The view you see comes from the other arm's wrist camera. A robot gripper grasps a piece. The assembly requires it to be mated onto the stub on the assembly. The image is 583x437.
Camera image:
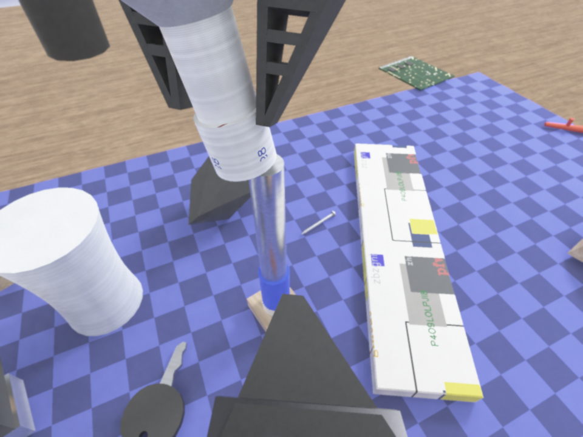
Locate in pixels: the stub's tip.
(265,163)
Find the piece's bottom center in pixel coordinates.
(246,161)
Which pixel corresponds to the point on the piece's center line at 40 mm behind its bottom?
(199,26)
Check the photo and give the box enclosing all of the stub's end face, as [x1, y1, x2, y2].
[246, 152, 283, 176]
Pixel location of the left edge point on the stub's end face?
(246,165)
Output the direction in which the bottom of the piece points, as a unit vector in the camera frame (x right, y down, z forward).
[0.19, 0.69, 0.70]
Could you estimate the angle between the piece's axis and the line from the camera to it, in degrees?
57°
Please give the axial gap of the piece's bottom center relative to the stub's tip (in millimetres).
2.0 mm
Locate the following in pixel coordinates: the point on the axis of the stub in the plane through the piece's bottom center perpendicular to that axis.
(264,158)
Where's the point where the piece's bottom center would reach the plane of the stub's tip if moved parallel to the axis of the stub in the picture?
(246,166)
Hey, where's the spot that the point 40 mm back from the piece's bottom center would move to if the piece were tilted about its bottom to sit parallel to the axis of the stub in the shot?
(228,26)
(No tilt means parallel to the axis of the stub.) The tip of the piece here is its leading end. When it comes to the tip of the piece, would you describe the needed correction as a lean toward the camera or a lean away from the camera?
Away
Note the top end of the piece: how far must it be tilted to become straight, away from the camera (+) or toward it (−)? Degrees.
-5°
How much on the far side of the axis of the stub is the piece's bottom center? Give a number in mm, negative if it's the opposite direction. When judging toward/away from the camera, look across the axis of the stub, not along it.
-0.7
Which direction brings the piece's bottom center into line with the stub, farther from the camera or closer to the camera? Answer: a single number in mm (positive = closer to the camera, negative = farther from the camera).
-0.7
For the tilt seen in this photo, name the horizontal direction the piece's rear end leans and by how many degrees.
Left, 10°
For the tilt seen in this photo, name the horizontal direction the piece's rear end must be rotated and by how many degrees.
Right, 10°
